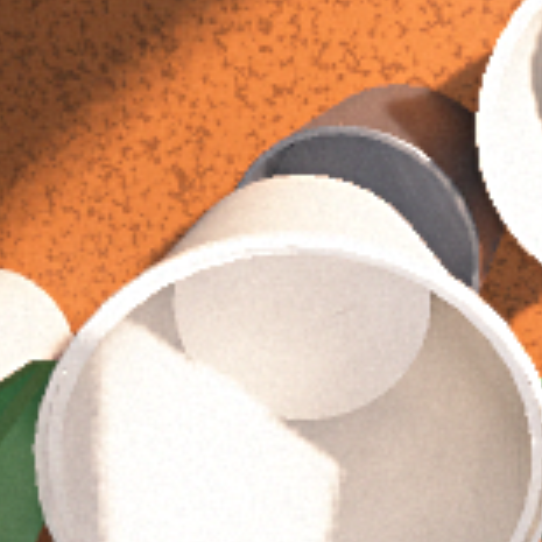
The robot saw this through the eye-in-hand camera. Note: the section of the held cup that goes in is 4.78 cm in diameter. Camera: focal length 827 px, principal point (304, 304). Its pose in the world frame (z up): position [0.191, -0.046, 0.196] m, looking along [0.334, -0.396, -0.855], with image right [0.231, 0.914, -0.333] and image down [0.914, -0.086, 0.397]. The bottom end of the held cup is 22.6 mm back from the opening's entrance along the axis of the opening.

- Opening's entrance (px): (346, 259)
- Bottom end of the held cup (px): (302, 305)
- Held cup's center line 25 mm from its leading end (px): (299, 368)
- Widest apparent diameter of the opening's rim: 253 px
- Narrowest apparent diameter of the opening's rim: 226 px
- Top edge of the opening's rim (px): (349, 134)
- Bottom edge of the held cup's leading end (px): (302, 421)
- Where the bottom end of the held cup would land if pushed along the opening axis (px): (339, 261)

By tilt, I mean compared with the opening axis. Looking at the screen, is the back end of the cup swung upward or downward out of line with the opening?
upward

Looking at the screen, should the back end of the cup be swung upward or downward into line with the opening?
downward

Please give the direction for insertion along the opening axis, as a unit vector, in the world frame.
[0.00, 0.00, -1.00]

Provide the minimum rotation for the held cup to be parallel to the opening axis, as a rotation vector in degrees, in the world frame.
[19, -2, 0]

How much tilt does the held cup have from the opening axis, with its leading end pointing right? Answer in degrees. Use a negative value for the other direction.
-19

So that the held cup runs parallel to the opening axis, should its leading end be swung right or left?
Right
